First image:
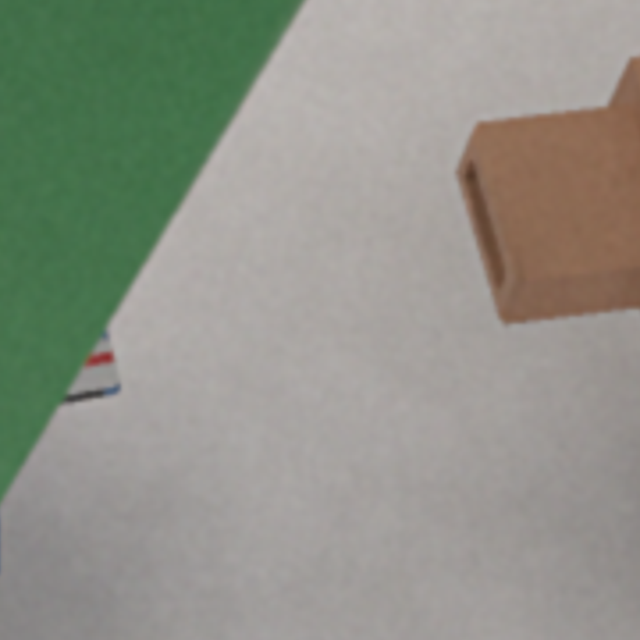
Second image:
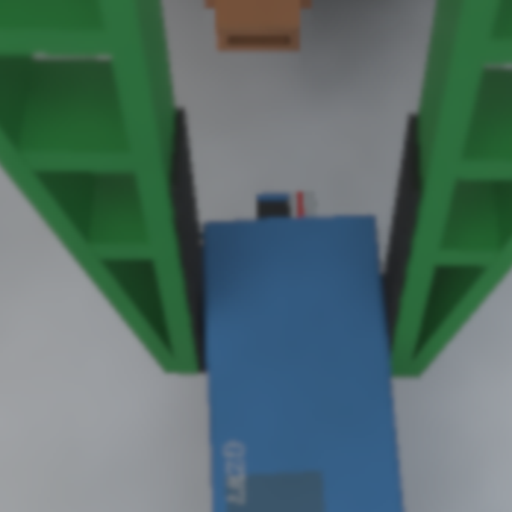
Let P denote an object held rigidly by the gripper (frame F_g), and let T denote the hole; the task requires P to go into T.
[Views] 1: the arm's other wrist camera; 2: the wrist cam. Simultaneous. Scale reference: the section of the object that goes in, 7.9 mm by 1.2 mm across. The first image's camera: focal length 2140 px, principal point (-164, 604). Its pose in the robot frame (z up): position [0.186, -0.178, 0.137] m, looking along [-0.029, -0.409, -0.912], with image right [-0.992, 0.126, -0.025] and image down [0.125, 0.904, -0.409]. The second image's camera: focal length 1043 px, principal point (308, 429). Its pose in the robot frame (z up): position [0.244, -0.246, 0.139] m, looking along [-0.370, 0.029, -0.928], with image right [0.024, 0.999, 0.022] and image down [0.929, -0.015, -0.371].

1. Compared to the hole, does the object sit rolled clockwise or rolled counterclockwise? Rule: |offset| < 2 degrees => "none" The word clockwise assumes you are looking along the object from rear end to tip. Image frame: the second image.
none
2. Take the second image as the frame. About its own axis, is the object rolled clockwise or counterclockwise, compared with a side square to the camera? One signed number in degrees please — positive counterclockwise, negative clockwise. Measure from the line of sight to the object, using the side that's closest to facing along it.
-2
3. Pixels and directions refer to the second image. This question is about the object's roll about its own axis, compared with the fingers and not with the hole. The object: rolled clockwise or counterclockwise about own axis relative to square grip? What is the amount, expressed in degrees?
0 degrees
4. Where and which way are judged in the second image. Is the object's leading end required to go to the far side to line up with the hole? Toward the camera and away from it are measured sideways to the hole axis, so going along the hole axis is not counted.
No
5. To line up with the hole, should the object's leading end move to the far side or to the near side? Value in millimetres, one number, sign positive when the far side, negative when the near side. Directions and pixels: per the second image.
-2.0
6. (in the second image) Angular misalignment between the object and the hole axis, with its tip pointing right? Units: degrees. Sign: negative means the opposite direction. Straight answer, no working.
-2
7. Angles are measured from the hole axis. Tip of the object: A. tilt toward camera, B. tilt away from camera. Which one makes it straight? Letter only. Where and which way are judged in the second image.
B
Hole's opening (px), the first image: (484, 224)
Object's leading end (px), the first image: (107, 335)
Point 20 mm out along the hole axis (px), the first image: (165, 263)
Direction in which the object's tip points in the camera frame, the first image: [0.98, -0.18, -0.01]
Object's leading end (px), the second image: (285, 194)
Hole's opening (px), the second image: (258, 40)
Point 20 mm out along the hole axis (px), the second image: (259, 160)
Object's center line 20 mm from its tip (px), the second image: (294, 333)
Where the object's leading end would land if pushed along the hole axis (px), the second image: (282, 50)
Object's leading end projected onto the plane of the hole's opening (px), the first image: (490, 288)
